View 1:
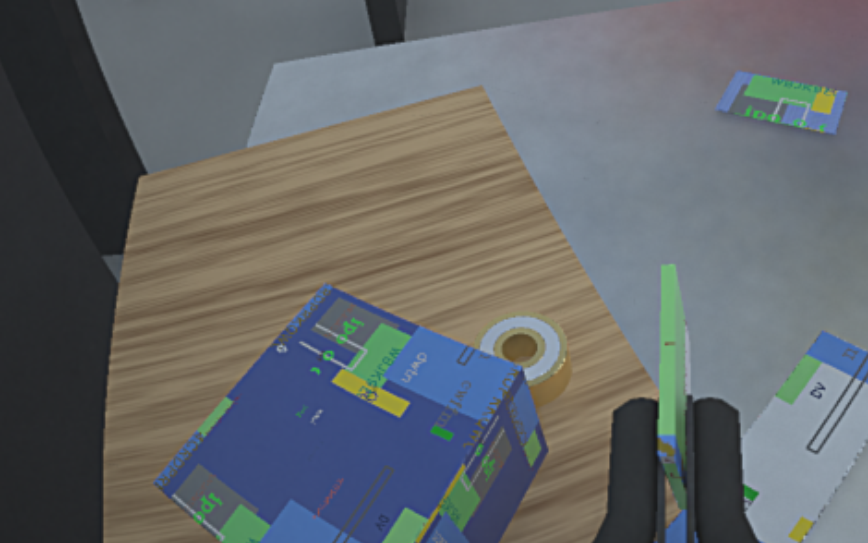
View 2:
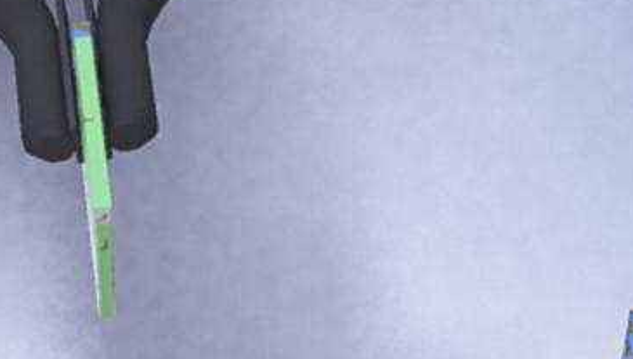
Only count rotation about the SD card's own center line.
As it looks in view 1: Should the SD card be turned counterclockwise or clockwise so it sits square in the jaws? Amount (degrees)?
6 degrees clockwise

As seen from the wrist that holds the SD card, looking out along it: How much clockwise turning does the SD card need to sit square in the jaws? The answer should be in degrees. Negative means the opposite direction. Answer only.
6

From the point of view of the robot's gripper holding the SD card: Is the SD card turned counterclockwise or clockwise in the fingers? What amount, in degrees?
6 degrees counterclockwise
